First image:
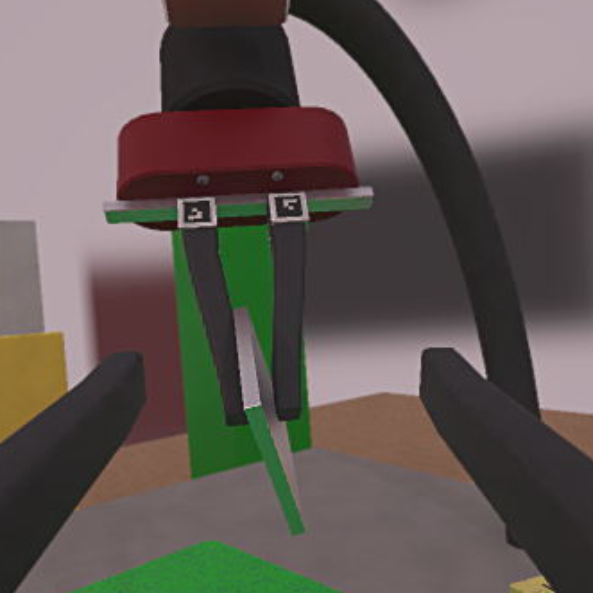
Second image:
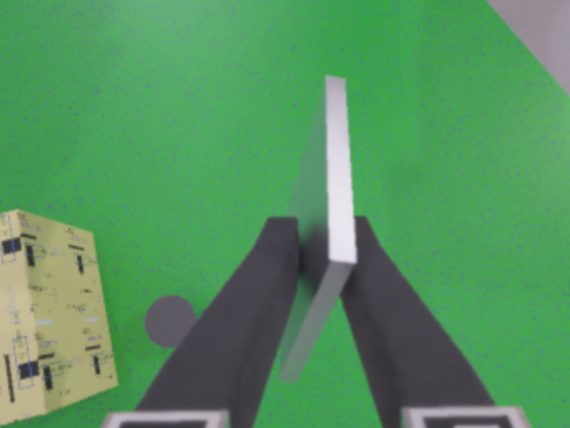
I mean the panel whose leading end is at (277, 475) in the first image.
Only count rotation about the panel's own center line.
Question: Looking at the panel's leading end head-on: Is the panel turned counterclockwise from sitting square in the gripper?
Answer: Yes
